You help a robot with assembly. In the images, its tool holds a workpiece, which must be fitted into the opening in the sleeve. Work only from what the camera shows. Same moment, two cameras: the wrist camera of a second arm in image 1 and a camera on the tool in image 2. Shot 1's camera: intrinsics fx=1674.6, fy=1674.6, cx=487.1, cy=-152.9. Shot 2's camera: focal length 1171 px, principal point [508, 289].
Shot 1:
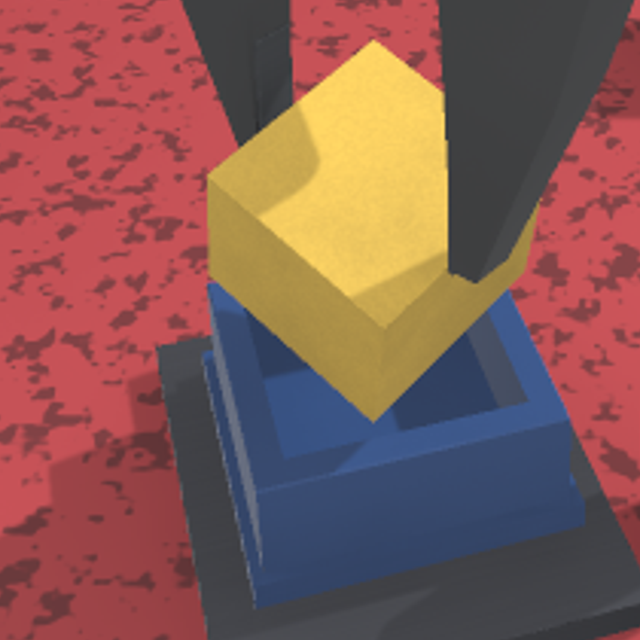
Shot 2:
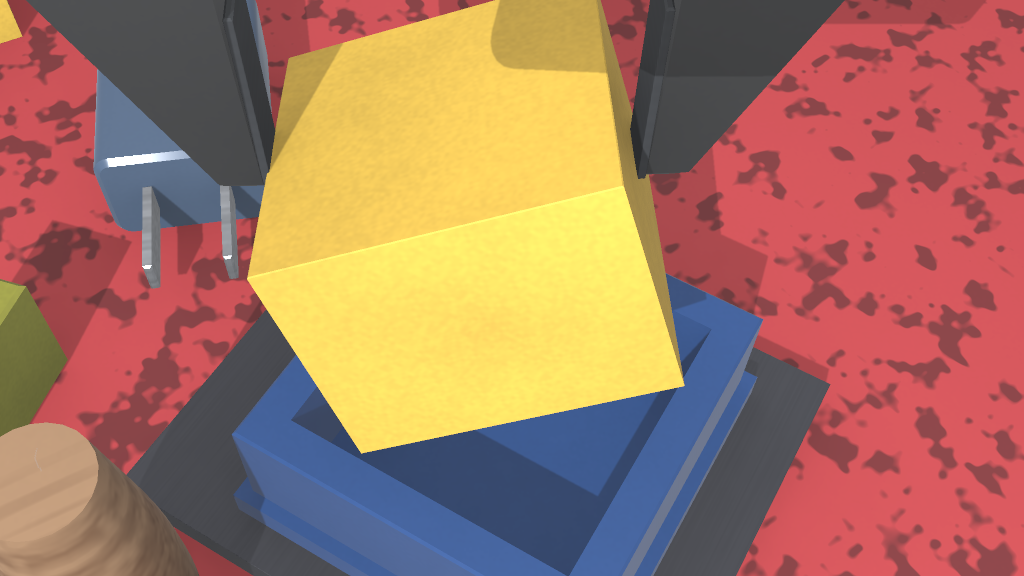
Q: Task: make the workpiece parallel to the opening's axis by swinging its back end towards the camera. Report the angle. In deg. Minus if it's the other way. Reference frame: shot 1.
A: -20
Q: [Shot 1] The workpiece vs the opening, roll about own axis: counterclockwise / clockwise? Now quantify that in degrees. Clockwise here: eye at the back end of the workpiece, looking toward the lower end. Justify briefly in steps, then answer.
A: Across its lower end, its midline runs from [290, 206] to [452, 344]
Matched to the opening, that would run from [344, 180] to [395, 374]
So it's rolled about 33° counterclockwise
Answer: Counterclockwise, 33°
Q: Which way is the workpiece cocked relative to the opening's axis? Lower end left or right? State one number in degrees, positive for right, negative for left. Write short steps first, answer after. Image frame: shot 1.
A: Lower end at [368, 273]
30 mm back along its center line: [378, 174]
If it were straight, that would be at [361, 127]
The difference has a component of 14.9 px right
At about 6.23 px/mm, that's 14.9 / 6.23 = 2.4 mm
Its back end leans asin(2.4 / 30) = 5° that way, so its lower end points left
Answer: -5
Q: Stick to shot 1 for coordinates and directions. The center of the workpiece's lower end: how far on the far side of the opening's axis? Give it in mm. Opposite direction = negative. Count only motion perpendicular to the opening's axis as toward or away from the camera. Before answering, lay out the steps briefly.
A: Shot 1: lower end at [368, 273], opening at [378, 346]
Shot 2: lower end at [514, 300], opening at [507, 373]
Let g be the gap along the axis, d the offset away from shot 1's camera, and s the offset to the right in shot 1
s ≈ -1.1 mm
In shot 1 it looks 12.0 mm out along the axis: 0.75 g + 0.67 d = 12.0
In shot 2 it looks 9.0 mm out along the axis: 0.5 g - 0.56 d - 0.67 s = 9.0
Solving: g = 16.2 mm, d = -0.3 mm
Answer: -0.3
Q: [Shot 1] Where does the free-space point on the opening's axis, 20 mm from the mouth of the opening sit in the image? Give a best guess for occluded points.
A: [374, 254]
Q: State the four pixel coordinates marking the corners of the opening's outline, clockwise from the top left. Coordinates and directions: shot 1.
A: [240, 294], [459, 249], [528, 401], [283, 459]
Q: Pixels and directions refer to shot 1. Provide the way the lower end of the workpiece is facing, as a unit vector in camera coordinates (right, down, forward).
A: [-0.10, 0.70, 0.70]
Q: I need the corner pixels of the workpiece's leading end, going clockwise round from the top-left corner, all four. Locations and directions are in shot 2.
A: [379, 232], [647, 166], [684, 386], [361, 454]
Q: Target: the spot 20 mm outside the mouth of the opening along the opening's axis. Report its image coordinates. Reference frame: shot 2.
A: [511, 290]
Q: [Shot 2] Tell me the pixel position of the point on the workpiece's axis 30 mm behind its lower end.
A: [433, 114]
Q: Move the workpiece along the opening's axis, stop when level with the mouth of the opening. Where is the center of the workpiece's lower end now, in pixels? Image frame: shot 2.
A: [511, 366]
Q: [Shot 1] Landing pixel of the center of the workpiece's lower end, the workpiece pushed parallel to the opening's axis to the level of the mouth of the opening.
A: [372, 347]
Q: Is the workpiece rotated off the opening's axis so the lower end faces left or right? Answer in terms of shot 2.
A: Right
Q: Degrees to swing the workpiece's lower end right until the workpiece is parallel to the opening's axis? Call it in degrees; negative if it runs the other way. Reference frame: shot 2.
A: -18
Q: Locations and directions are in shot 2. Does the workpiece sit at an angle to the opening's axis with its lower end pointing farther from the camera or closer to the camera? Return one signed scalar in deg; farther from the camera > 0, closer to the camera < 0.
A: -10
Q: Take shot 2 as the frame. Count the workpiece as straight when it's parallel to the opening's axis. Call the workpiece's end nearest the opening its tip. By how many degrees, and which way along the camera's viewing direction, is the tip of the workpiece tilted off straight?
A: 10° toward the camera
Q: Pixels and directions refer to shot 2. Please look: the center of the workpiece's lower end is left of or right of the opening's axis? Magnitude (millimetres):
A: Right, 0.4 mm
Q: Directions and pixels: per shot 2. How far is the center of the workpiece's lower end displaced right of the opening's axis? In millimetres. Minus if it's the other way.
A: 0.4
